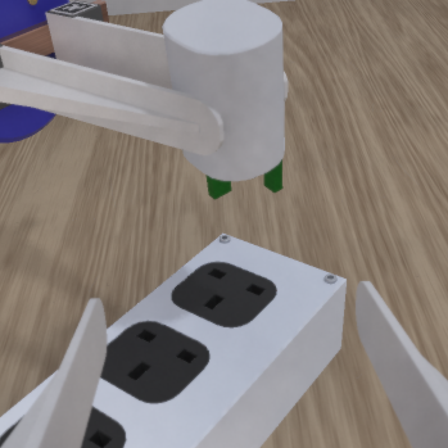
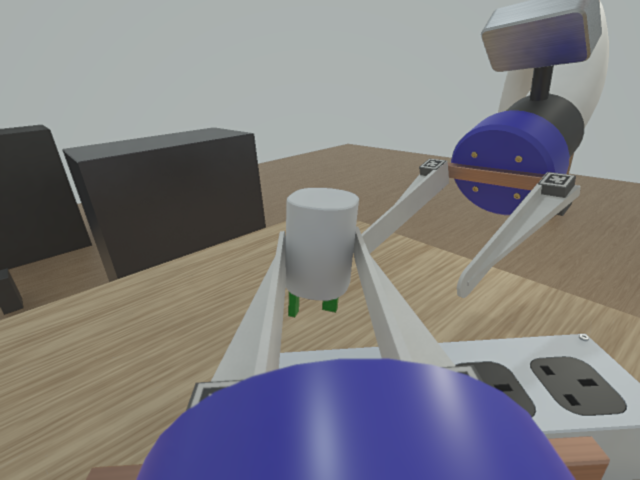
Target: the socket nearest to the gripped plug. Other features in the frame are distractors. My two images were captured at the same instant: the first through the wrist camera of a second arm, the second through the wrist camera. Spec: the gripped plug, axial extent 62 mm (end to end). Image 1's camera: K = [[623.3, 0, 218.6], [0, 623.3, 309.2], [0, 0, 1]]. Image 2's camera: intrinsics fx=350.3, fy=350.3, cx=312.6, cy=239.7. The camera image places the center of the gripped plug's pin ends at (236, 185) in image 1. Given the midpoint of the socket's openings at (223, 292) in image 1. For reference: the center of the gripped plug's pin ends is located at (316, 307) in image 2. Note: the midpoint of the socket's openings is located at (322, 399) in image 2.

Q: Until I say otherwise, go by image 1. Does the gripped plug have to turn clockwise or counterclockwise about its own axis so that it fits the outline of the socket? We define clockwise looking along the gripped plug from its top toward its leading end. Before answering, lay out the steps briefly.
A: Across its leading end, its midline runs from (211, 198) to (259, 173)
Matched to the socket, that would run from (218, 202) to (252, 169)
So it's rolled about 18° clockwise
=> Counterclockwise

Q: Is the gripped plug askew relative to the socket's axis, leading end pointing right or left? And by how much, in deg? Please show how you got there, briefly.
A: Leading end at (236, 185)
50 mm back along its center line: (224, 61)
If it were straight, that would be at (228, 53)
The difference has a component of 4.4 px left
At about 3.05 px/mm, that's 4.4 / 3.05 = 1.4 mm
Its top leans asin(1.4 / 50) = 2° that way, so its leading end points right
=> 2° right

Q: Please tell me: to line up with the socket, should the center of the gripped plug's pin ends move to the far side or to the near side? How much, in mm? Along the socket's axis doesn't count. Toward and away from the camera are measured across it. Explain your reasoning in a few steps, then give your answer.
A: Image 1: leading end at (236, 185), socket at (223, 292)
Image 2: leading end at (316, 307), socket at (322, 399)
Let g be the gap along the axis, d the offset away from image 1's camera, and s the offset to the right in image 1
s ≈ 8.3 mm
In image 1 it looks 40.6 mm out along the axis: 0.77 g + 0.64 d - 0.01 s = 40.6
In image 2 it looks 46.1 mm out along the axis: 0.65 g - 0.47 d + 0.6 s = 46.1
Solving: g = 58.4 mm, d = -6.7 mm
=> 6.7 mm to the far side

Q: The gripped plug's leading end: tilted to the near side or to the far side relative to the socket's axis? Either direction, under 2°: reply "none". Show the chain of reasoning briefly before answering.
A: Leading end at (236, 185)
50 mm back along its center line: (224, 61)
If it were straight, that would be at (228, 53)
The difference has a component of 6.7 px to the near side
At about 1.1 px/mm, that's 6.7 / 1.1 = 6.1 mm
Its top leans asin(6.1 / 50) = 7° that way, so its leading end points to the far side
=> Far side

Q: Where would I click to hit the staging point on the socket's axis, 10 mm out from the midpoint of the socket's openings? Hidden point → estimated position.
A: (222, 275)

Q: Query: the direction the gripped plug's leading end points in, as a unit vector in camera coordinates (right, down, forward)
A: [0.09, 0.66, 0.75]

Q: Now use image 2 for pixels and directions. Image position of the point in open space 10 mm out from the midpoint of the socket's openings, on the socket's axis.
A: (321, 386)

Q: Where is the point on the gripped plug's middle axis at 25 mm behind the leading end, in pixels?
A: (319, 266)

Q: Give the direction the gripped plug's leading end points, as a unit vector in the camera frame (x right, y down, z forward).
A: [-0.05, 0.93, 0.37]

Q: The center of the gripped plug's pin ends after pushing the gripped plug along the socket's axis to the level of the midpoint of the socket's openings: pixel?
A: (321, 384)

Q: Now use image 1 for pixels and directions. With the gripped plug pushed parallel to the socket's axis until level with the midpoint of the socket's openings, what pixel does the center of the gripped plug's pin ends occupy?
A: (242, 300)

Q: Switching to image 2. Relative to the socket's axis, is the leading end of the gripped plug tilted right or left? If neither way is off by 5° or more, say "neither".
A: Left

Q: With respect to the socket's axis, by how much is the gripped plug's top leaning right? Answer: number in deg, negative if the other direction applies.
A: +6

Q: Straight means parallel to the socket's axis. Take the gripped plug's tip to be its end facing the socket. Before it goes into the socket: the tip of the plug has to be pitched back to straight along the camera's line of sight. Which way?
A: Away from the lens
